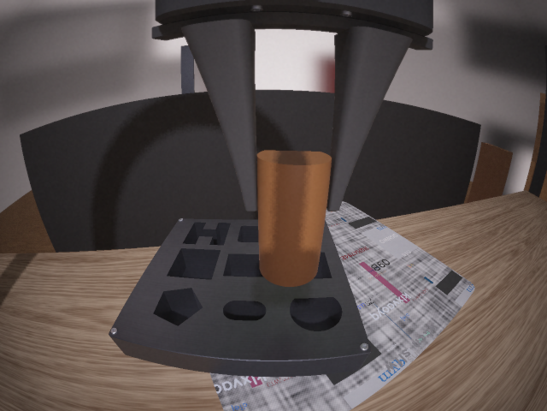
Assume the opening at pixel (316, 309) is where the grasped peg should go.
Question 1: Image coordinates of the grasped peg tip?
(288, 266)
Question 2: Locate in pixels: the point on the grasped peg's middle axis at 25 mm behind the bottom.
(290, 234)
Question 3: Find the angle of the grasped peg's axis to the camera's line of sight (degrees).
50
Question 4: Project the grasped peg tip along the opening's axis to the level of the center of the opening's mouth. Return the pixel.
(285, 312)
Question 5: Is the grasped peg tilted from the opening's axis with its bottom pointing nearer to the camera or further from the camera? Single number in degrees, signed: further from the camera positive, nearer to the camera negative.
0
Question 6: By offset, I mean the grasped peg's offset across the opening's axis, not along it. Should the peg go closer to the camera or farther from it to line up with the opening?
Farther
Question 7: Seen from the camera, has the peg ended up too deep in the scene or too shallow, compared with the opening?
Too shallow
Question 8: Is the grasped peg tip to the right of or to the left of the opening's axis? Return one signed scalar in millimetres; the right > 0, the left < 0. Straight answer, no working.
-24.1
